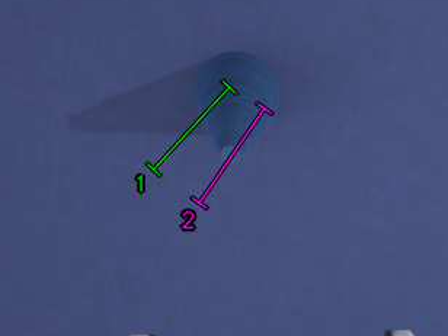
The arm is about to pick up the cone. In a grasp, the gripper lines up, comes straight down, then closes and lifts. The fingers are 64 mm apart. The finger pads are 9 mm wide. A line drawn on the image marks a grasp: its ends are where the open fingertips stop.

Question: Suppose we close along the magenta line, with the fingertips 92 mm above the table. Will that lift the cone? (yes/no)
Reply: yes
